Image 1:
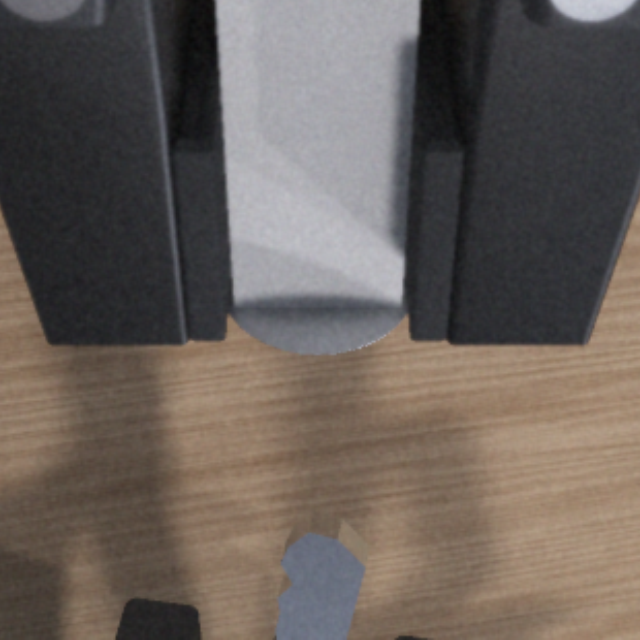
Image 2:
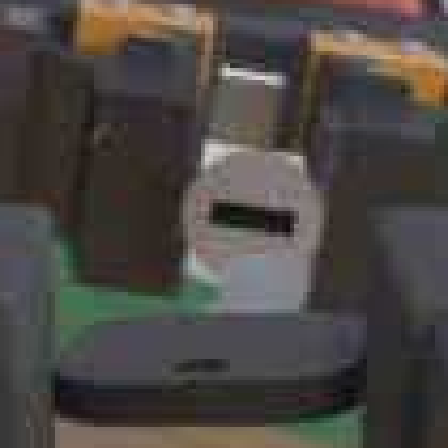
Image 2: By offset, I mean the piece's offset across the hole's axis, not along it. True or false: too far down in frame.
False
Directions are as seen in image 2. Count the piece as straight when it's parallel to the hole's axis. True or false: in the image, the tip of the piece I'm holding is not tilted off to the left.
True
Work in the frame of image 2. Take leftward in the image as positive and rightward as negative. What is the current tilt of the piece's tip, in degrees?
-7°
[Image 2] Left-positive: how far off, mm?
-0.9 mm
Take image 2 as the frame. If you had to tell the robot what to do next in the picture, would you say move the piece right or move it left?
I'd say move it left.
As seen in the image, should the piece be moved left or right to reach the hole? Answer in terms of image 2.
Left
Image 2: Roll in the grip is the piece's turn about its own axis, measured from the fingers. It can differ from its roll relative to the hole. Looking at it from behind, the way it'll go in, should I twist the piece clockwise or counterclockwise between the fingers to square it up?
clockwise
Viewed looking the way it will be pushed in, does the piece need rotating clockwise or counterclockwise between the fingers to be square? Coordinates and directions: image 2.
clockwise
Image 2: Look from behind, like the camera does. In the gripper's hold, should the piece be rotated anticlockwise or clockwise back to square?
It should be rotated clockwise by 3 degrees.
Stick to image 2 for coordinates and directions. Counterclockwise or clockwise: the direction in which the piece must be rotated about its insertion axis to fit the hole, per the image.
clockwise
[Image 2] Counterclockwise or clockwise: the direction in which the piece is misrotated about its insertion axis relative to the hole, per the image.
counterclockwise
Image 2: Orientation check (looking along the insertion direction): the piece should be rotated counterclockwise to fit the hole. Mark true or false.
False
